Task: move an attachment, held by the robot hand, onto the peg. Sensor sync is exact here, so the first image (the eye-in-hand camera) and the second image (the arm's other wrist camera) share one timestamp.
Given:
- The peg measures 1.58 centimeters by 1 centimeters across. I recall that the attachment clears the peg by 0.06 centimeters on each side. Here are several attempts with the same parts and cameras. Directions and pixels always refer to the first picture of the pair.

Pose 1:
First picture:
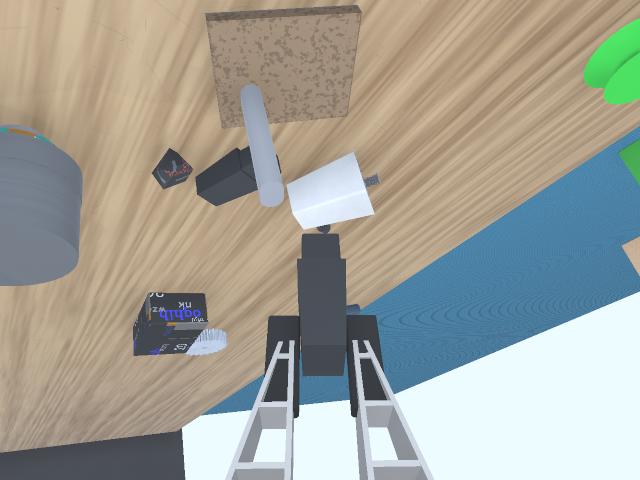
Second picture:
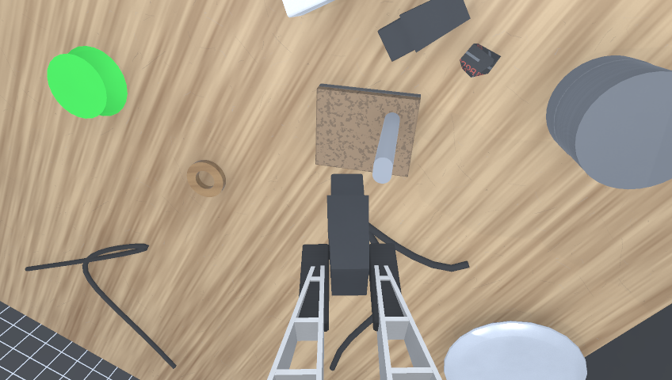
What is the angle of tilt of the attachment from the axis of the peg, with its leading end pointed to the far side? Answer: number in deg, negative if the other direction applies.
13

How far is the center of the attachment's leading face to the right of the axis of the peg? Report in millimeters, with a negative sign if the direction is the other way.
13.4

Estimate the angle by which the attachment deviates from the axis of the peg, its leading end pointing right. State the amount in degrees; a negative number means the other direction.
10

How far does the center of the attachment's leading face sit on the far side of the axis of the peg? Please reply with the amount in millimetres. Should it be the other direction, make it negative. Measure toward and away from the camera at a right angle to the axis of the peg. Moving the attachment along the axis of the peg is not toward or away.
6.4

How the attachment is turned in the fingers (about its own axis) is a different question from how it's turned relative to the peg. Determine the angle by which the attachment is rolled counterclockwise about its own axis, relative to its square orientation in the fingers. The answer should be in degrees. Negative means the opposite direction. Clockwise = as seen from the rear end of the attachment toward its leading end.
0

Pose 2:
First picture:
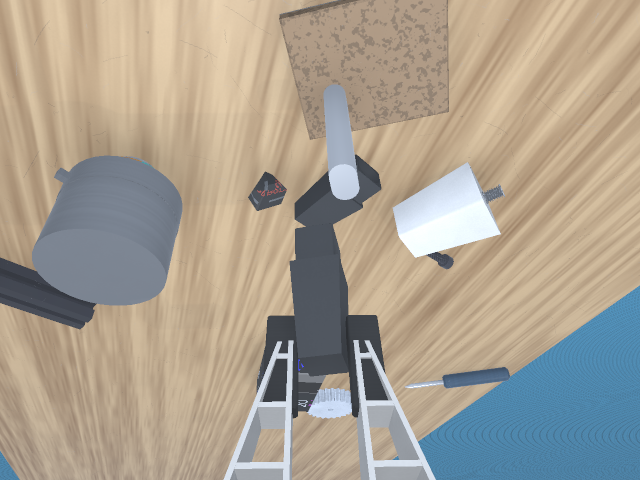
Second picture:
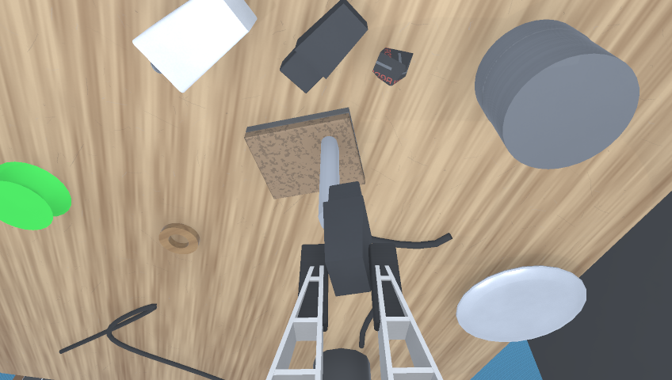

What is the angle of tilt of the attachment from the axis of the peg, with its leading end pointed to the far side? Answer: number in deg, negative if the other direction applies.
-12

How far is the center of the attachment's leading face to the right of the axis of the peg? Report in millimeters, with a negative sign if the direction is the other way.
-10.9

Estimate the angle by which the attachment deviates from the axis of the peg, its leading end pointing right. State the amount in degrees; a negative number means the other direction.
0

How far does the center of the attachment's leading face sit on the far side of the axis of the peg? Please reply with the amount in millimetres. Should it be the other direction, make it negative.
21.3

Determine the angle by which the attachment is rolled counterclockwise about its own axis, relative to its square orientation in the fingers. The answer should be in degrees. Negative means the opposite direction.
12
